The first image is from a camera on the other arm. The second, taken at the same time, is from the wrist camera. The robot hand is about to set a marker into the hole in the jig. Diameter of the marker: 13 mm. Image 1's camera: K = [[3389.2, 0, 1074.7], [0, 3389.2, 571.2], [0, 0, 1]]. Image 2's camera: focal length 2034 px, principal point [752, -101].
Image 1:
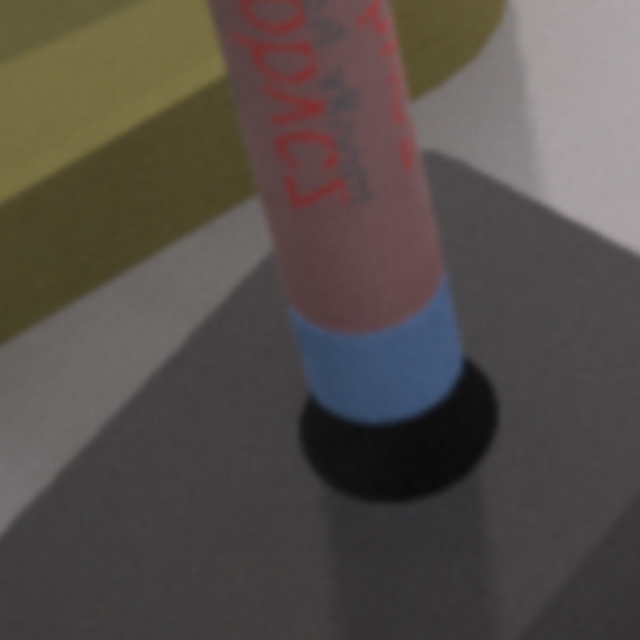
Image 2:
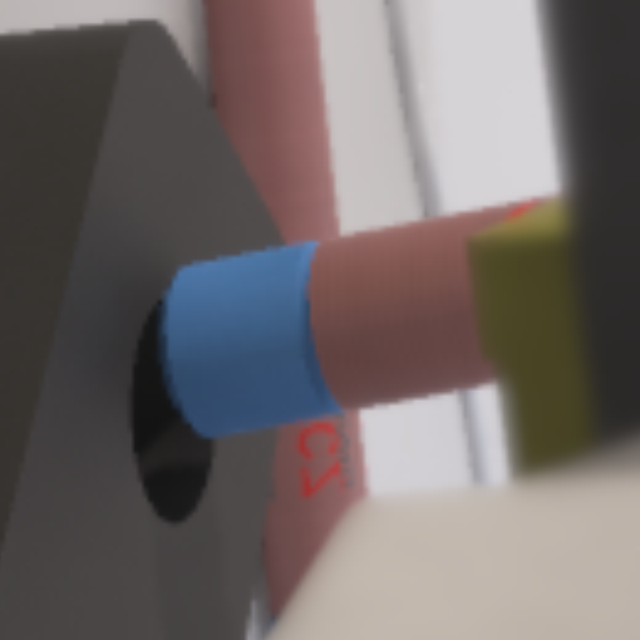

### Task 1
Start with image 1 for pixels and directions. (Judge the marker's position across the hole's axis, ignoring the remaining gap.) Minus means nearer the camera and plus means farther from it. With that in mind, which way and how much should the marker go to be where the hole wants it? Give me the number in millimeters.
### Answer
-4.2 mm
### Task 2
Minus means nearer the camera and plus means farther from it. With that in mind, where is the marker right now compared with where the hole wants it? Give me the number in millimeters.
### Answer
+4.2 mm
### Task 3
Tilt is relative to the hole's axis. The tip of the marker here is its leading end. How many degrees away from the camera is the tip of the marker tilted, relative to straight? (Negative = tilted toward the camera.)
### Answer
-5.5°
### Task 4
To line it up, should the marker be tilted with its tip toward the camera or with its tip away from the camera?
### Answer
Tilt it 5.5° with its tip away from the camera.
